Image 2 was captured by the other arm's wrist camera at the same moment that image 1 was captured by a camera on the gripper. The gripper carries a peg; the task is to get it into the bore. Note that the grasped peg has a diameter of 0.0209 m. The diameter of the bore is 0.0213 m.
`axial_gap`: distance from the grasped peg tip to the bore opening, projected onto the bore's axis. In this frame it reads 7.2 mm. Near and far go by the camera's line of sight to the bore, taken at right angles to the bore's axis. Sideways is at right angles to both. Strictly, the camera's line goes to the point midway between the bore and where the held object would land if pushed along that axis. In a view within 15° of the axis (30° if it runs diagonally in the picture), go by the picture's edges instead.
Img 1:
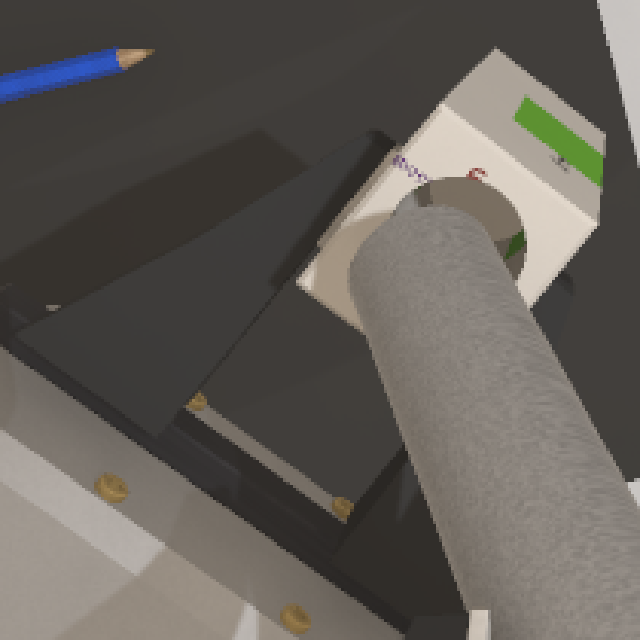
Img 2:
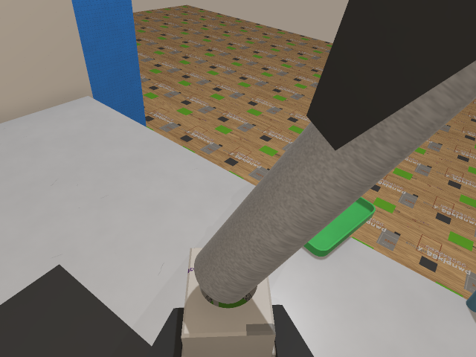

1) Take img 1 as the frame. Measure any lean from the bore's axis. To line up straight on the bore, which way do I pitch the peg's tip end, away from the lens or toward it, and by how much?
Away from the lens, 7°
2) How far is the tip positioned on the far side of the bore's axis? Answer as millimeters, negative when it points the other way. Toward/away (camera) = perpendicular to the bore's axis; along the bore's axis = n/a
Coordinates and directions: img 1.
2.4
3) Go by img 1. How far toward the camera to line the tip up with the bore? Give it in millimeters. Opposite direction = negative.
2.4
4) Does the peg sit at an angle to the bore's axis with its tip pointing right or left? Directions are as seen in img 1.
left
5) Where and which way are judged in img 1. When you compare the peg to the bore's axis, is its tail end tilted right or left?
right
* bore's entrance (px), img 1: [455, 246]
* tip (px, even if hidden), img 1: [418, 260]
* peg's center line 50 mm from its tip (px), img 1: [529, 502]
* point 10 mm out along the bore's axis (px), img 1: [446, 263]
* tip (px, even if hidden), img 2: [219, 276]
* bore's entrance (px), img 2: [228, 280]
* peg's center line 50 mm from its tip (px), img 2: [314, 180]
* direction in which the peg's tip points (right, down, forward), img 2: [-0.52, 0.66, 0.54]
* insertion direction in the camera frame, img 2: [-0.02, 0.78, 0.63]
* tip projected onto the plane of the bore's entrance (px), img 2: [219, 287]
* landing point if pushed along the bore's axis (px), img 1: [426, 248]
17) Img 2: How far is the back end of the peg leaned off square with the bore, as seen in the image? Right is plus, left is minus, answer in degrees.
30°
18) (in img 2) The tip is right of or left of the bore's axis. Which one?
left
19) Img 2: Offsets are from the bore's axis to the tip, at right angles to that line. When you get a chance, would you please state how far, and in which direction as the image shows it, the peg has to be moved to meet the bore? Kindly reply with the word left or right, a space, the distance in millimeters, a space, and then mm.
right 3.3 mm
